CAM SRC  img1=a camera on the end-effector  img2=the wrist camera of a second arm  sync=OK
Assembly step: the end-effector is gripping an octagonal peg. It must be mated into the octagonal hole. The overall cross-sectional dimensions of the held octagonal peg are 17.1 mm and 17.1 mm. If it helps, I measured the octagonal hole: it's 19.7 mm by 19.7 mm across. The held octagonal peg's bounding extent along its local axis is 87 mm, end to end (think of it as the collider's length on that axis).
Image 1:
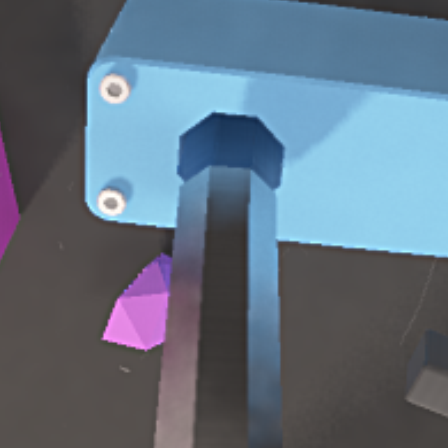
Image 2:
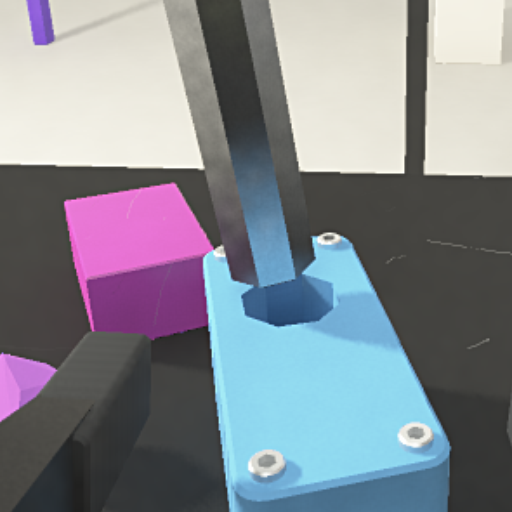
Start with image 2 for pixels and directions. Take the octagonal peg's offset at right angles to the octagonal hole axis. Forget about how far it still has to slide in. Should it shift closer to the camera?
No

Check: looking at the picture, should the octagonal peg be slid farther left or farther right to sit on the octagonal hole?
Farther right

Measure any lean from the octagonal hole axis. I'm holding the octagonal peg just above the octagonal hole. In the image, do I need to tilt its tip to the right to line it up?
No

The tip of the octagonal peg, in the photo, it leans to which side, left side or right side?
right

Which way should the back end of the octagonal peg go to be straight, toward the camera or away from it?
Away from the camera, by 4.3°.
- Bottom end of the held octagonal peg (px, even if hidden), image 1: [226, 203]
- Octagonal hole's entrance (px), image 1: [230, 161]
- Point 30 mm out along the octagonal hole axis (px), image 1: [216, 252]
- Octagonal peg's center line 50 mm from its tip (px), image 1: [218, 427]
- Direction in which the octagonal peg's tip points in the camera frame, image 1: [-0.04, -0.58, 0.81]
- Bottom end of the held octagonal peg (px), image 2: [271, 262]
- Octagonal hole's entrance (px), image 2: [290, 298]
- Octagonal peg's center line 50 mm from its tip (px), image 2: [221, 27]
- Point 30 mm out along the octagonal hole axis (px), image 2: [283, 167]
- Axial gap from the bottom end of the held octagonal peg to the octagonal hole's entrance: 9 mm
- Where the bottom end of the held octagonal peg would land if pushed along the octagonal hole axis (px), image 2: [274, 301]
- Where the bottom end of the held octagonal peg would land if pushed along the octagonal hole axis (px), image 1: [230, 177]

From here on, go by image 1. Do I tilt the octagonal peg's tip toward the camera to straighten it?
No.
